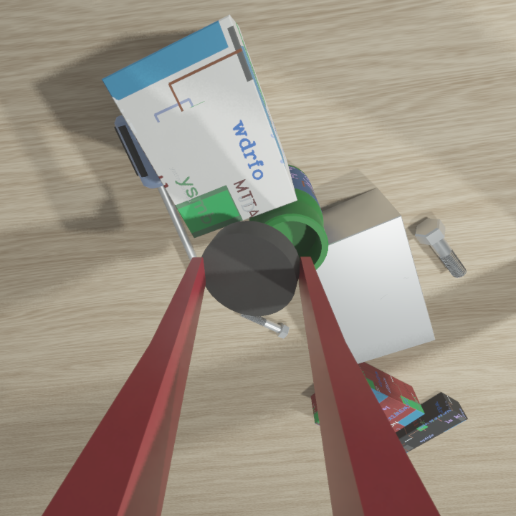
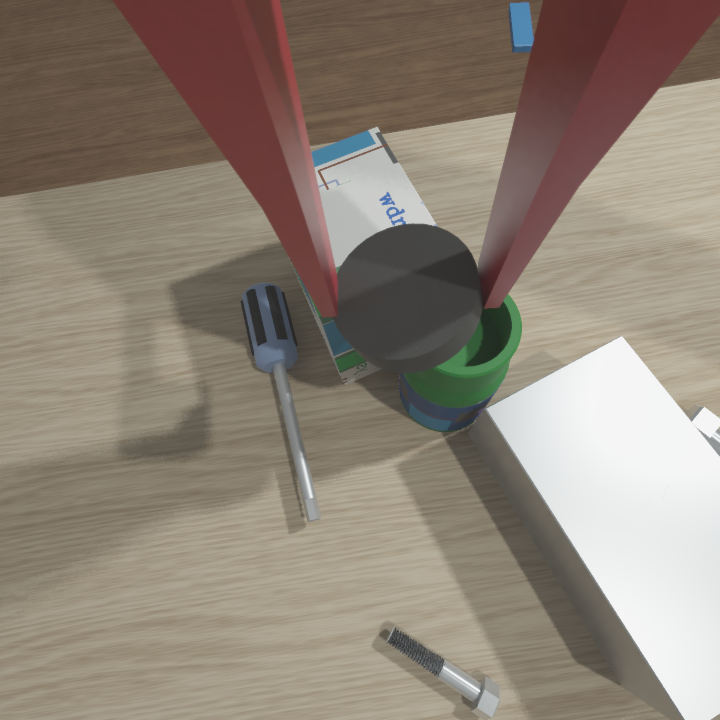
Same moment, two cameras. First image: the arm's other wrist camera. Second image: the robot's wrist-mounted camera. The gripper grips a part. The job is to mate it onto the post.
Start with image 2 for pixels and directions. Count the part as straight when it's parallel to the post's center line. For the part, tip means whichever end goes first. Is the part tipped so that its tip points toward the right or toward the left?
Its tip points toward the right.

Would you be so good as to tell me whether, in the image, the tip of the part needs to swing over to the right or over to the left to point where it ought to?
It needs to swing 14° over to the left.

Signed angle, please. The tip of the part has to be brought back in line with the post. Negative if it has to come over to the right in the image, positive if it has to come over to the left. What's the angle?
14°

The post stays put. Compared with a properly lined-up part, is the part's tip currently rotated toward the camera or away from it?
The tip is rotated 4° away from the camera.

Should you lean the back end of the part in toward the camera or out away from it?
away

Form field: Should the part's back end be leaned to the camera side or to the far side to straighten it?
The back end should be leaned 4° to the far side.

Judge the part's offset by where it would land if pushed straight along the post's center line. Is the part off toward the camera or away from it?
toward

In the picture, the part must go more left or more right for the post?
More right
